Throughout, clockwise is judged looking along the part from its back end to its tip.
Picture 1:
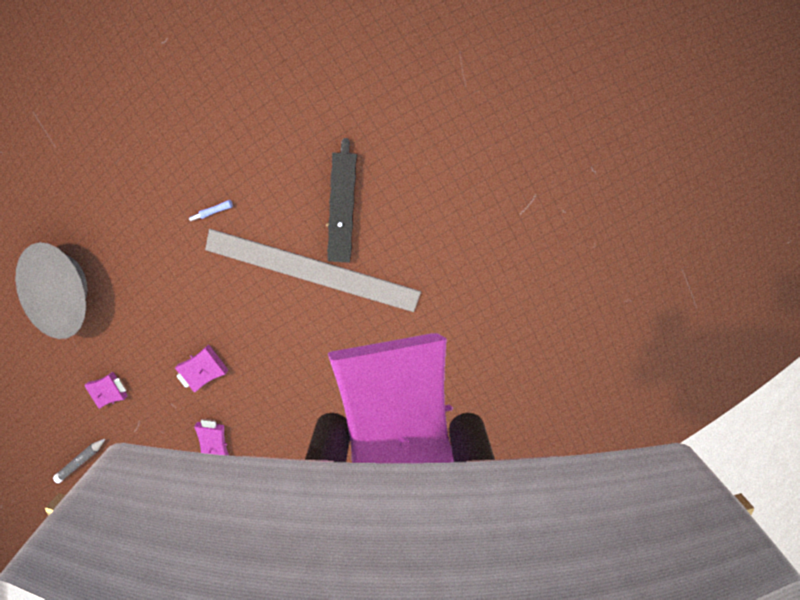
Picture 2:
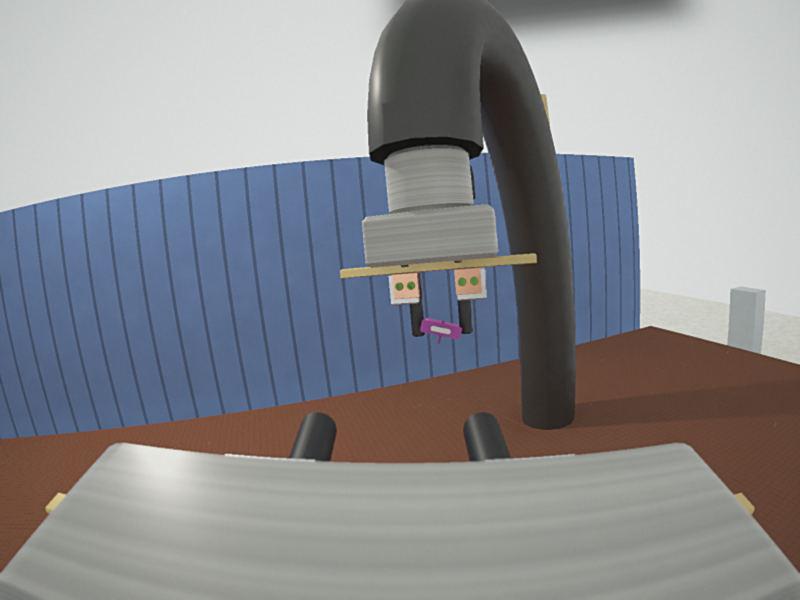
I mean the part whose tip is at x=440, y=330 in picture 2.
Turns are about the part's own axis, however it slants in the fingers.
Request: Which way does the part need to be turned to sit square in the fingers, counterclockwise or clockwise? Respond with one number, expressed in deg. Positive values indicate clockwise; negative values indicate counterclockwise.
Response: 15.6
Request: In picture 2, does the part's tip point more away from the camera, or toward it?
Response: toward
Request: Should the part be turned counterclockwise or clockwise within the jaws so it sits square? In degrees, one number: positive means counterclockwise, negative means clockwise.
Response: -15.6
